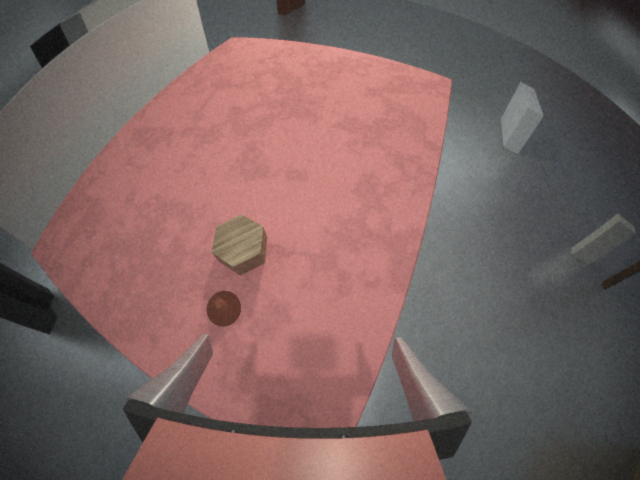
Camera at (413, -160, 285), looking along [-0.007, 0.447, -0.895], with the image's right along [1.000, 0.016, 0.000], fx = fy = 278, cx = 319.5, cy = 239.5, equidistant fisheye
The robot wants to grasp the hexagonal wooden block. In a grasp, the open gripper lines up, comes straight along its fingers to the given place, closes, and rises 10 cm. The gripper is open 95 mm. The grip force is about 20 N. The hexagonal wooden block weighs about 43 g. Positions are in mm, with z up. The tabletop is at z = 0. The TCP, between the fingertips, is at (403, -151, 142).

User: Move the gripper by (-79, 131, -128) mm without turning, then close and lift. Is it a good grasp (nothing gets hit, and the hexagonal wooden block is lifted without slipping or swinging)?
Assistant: Yes

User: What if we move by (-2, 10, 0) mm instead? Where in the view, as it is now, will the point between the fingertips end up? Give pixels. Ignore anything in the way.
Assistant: (296, 330)

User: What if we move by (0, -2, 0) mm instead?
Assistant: (300, 354)

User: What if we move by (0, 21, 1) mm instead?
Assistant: (301, 309)

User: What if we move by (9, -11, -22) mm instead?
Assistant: (318, 371)
